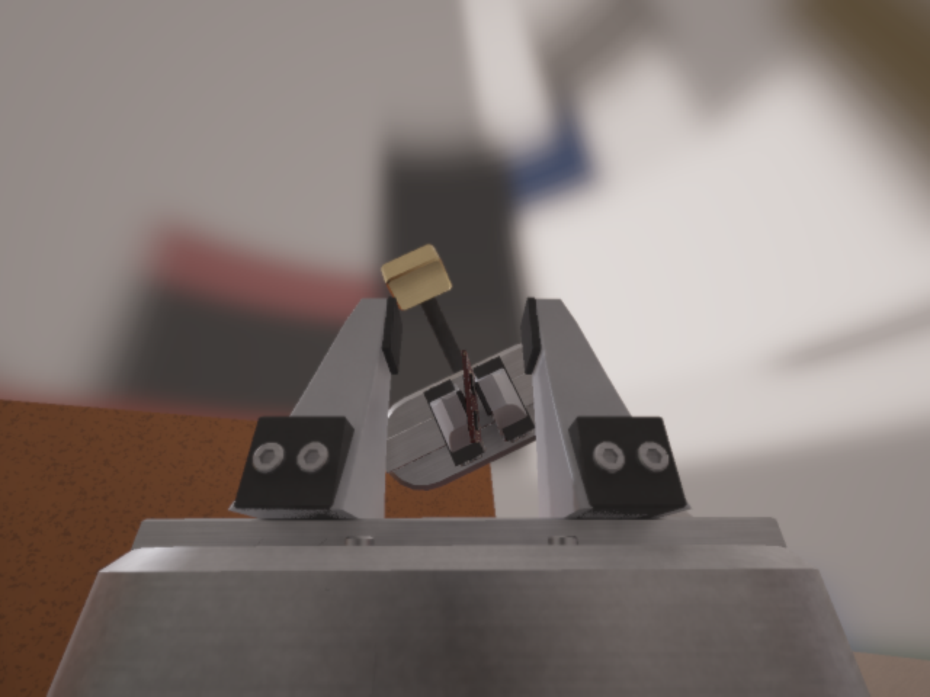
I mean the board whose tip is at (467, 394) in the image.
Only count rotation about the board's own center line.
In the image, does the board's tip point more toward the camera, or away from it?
toward
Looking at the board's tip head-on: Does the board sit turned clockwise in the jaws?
yes
